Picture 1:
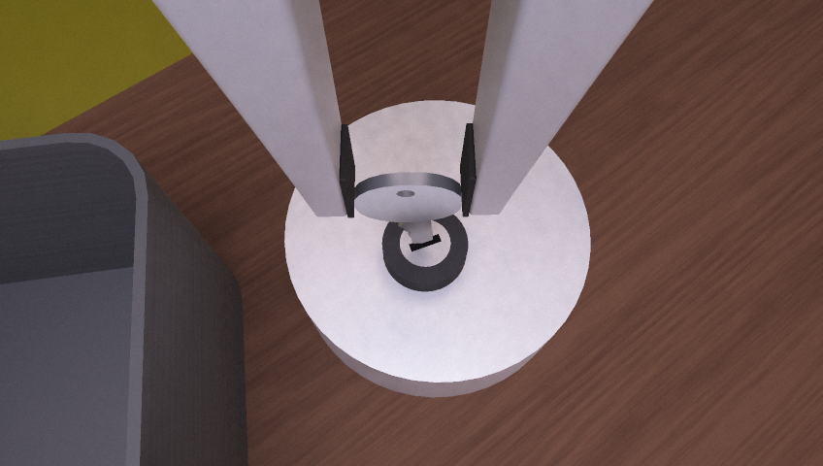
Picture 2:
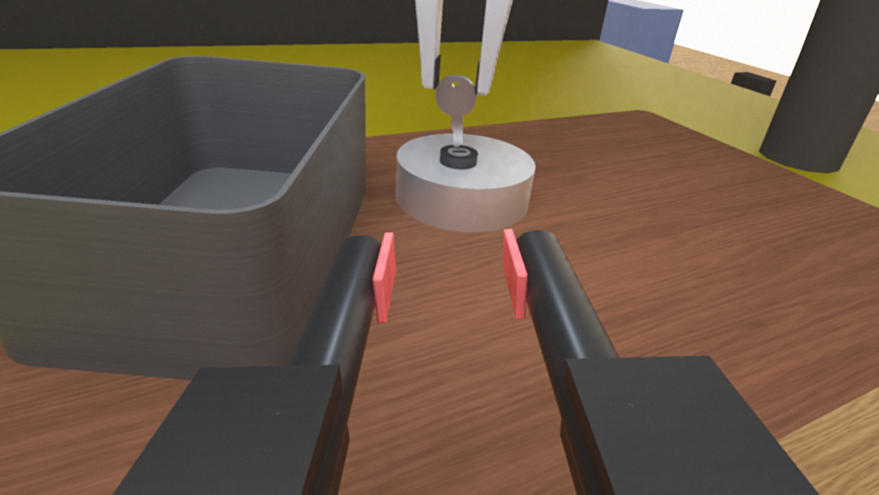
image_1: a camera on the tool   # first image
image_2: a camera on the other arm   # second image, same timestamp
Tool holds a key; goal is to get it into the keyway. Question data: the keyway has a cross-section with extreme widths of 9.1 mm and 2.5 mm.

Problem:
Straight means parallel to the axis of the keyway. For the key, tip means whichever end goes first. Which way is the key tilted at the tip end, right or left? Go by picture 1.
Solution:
Right

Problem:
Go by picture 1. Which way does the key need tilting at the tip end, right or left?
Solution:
Left

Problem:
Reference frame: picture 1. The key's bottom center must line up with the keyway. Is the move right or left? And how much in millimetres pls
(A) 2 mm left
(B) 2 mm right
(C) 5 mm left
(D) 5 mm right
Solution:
B

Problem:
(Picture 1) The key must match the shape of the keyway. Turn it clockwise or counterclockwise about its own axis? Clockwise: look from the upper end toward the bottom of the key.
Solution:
counterclockwise

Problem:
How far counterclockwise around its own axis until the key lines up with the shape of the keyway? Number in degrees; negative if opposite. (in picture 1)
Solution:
20

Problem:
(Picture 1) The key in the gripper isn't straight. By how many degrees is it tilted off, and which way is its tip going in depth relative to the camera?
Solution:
6°, tip away from the camera

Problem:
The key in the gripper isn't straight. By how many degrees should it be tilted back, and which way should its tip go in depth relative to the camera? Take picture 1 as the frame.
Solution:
6°, tip toward the camera
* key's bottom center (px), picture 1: (417, 240)
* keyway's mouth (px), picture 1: (425, 242)
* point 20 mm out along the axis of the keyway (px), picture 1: (426, 213)
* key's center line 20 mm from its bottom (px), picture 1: (412, 217)
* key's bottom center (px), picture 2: (456, 145)
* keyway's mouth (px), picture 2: (459, 151)
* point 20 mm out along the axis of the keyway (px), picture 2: (462, 121)
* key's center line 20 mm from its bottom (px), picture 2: (456, 116)
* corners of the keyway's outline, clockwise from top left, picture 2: (451, 150), (465, 150), (466, 152), (452, 152)
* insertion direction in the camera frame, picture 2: [-0.07, 0.84, 0.54]
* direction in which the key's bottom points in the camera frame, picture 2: [0.03, 0.79, 0.61]
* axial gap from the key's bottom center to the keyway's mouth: 4 mm
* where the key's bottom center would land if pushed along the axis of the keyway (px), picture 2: (455, 151)
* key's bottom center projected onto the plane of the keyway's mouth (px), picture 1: (417, 245)

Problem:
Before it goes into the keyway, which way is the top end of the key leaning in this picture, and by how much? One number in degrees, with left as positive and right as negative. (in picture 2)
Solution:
5°

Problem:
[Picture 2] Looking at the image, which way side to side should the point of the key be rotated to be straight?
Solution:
Left
